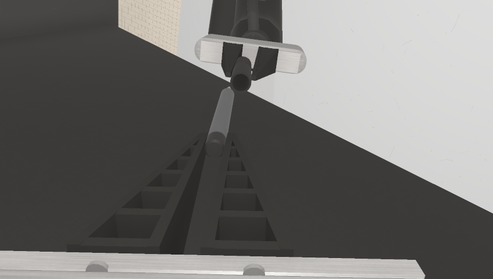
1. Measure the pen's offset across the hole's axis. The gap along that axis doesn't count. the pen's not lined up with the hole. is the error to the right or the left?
to the left

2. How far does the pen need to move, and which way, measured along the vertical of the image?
2.3 mm toward the top

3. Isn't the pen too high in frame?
No

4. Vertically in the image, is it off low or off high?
Low
